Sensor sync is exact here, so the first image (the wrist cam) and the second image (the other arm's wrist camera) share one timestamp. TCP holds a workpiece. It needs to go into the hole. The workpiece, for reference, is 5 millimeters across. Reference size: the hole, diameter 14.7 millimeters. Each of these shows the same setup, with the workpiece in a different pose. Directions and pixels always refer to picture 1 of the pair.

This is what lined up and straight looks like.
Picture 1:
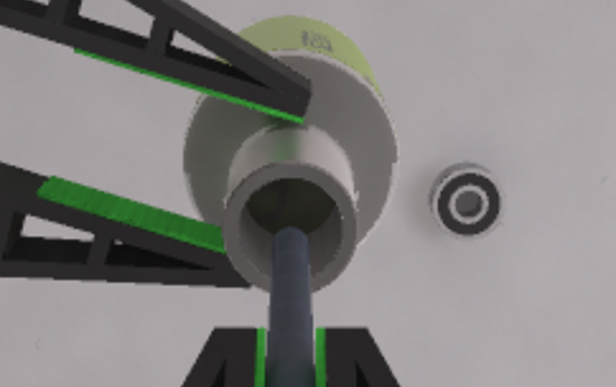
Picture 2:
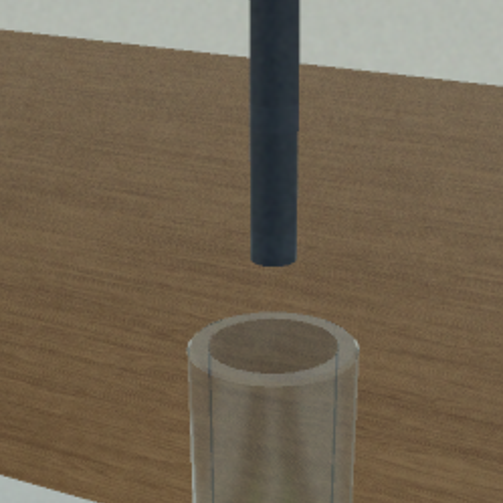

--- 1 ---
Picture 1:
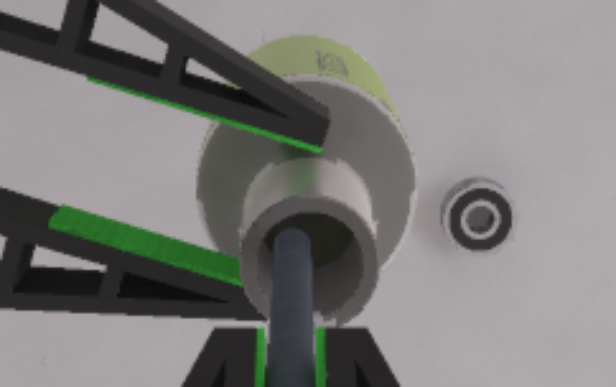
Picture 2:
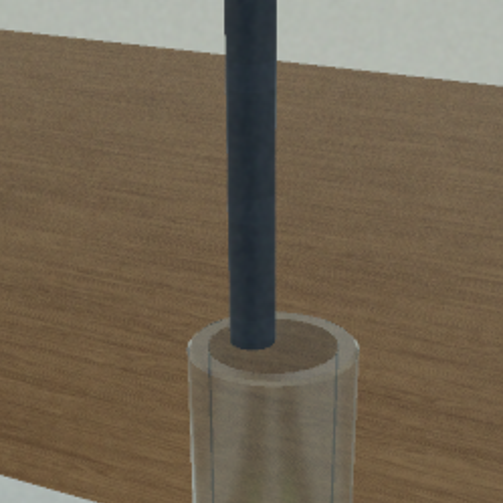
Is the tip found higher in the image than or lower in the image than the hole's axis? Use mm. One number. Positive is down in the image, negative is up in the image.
-3.1
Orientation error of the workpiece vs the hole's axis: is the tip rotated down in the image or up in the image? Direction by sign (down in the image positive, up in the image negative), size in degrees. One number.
0.1
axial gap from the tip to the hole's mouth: 1.9 mm
